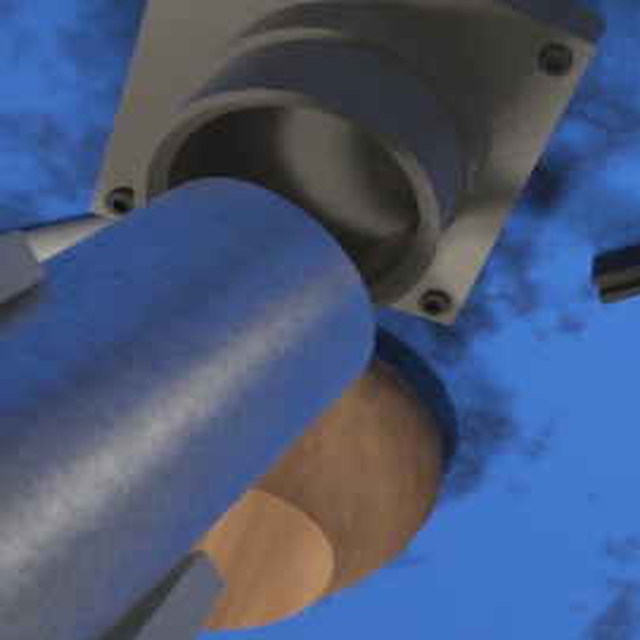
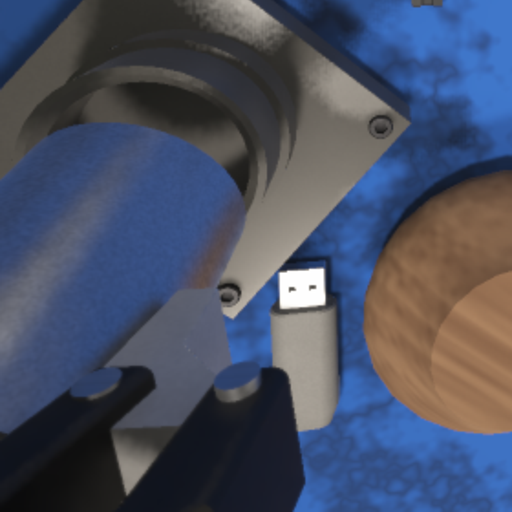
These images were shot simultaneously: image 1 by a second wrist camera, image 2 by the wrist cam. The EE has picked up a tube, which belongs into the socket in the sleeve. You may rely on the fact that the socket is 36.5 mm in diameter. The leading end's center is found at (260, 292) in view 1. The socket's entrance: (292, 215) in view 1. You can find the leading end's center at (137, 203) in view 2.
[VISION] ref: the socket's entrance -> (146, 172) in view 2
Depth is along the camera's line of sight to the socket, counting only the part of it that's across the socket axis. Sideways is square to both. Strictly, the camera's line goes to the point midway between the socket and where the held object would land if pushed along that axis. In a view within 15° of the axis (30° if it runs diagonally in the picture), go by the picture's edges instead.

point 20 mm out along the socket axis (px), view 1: (233, 303)
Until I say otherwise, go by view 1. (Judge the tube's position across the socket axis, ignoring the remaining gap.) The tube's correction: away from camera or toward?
Toward the camera.
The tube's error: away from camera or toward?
Away from the camera.
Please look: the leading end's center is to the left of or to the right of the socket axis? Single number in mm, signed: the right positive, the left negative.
2.0
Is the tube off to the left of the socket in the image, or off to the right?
It's off to the right.
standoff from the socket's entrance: 14.3 mm
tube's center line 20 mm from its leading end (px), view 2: (74, 294)
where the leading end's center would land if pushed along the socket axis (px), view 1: (298, 231)
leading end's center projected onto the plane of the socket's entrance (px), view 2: (163, 173)
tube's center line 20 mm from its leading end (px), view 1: (131, 390)
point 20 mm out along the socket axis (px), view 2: (104, 217)
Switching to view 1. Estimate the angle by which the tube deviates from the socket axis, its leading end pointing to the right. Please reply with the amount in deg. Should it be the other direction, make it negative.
18.3
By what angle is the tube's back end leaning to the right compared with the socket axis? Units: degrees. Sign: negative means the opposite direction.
-18.3
